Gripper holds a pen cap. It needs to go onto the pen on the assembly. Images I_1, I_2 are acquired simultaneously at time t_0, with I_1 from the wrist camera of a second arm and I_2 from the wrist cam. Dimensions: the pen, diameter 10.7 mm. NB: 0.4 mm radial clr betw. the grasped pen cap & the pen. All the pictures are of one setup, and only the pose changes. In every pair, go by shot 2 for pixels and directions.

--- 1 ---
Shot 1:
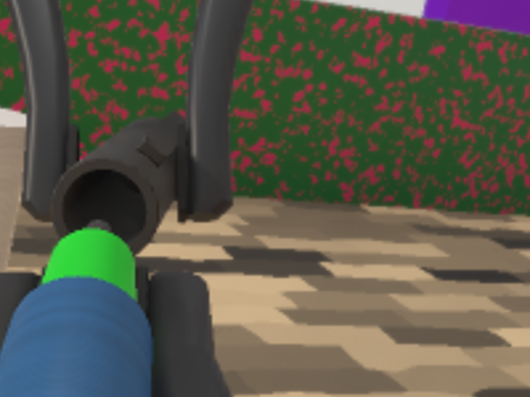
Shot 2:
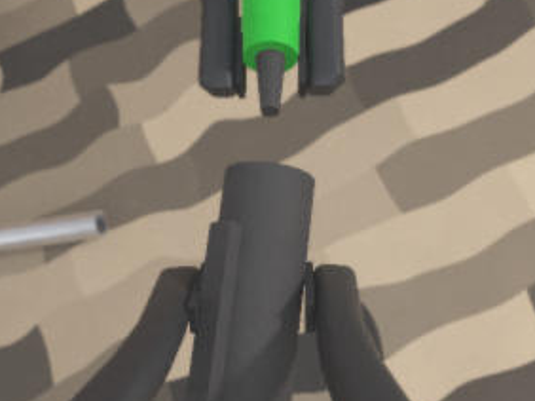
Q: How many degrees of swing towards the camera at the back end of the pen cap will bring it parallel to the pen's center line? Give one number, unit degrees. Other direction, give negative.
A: +10
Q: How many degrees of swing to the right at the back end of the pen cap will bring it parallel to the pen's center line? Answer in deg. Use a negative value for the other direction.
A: +6
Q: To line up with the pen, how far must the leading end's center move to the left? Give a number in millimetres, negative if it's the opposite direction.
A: 0
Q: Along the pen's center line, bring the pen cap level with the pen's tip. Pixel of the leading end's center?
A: x=270, y=116
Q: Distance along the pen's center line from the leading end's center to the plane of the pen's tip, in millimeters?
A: 11 mm

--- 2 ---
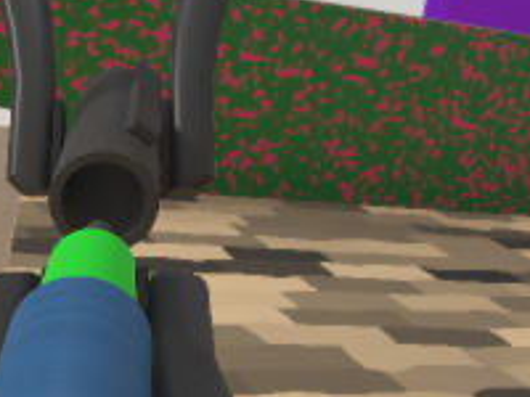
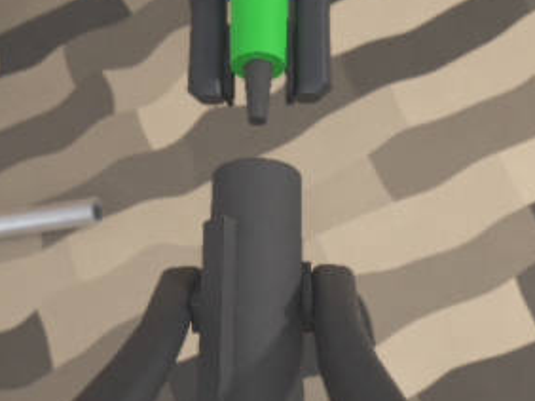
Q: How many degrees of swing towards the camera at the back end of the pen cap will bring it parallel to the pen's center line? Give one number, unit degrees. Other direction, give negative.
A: 0
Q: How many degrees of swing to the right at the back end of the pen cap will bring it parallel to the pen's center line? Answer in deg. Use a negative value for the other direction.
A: 0
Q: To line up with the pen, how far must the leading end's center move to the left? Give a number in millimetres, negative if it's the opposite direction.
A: 0
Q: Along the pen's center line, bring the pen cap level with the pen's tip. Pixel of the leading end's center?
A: x=257, y=121
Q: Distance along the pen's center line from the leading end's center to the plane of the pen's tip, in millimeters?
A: 10 mm

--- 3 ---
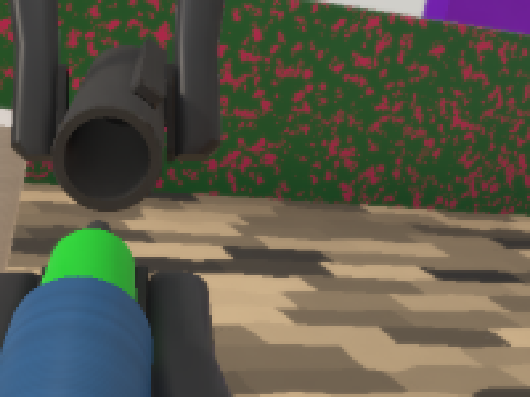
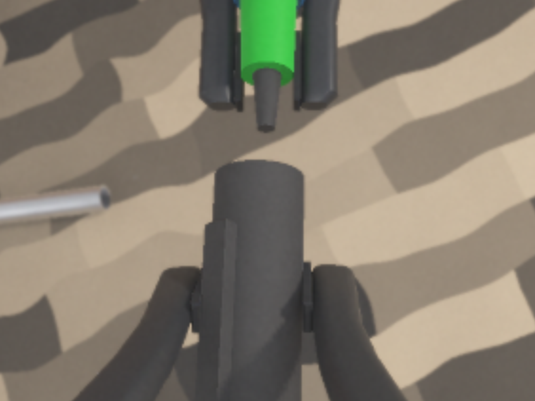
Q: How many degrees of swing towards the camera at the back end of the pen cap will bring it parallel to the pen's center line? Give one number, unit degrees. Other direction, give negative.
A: +2
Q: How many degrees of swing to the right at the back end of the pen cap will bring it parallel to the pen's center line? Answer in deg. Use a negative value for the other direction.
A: +1
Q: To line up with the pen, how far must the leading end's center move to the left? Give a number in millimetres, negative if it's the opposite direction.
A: -1
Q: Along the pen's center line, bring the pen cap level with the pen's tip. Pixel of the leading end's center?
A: x=261, y=114
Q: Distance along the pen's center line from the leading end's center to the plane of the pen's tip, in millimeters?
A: 11 mm

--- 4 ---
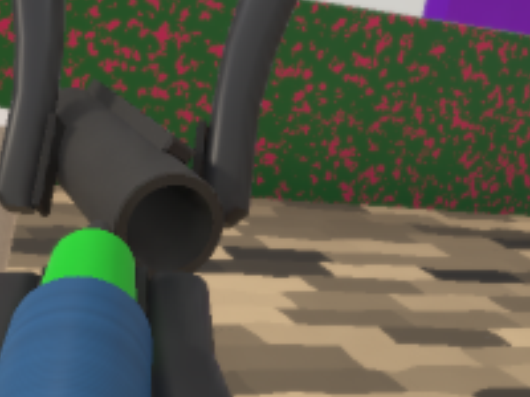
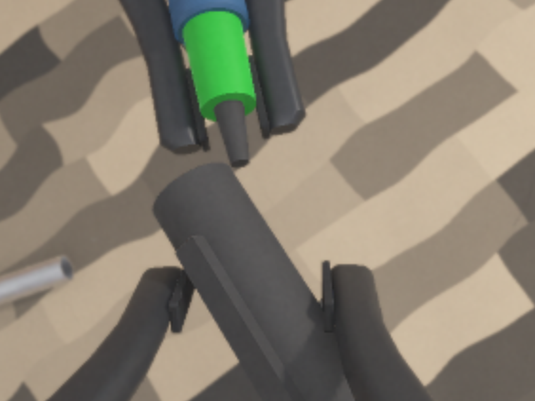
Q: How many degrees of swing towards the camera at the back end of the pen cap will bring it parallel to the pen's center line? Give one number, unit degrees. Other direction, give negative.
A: 0
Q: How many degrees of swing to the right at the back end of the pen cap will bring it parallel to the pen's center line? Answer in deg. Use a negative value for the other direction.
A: -20
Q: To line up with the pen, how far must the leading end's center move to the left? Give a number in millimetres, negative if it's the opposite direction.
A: -9
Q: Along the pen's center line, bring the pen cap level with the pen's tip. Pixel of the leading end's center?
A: x=189, y=175
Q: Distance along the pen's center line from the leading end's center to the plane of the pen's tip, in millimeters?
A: 3 mm
